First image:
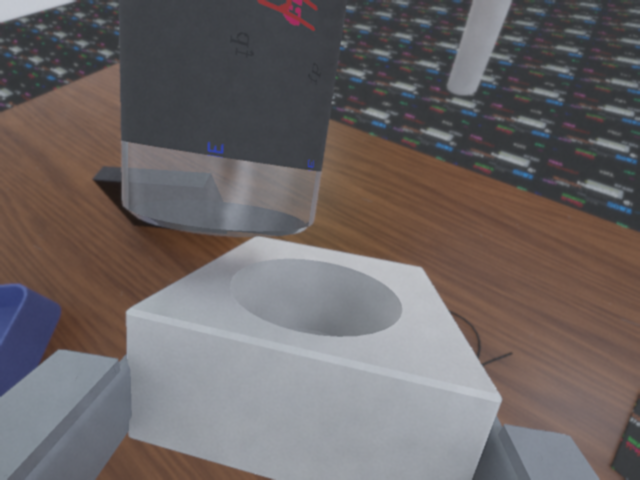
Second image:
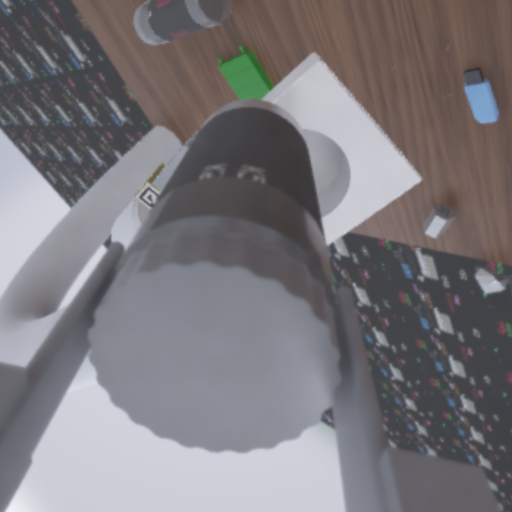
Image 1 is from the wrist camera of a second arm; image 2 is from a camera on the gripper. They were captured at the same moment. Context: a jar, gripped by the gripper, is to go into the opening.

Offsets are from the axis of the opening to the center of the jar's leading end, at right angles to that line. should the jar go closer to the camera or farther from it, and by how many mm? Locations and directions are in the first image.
closer to the camera, 5 mm
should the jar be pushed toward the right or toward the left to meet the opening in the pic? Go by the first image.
toward the right
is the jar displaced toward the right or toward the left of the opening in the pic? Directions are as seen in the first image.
toward the left
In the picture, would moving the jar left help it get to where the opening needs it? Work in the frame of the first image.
No
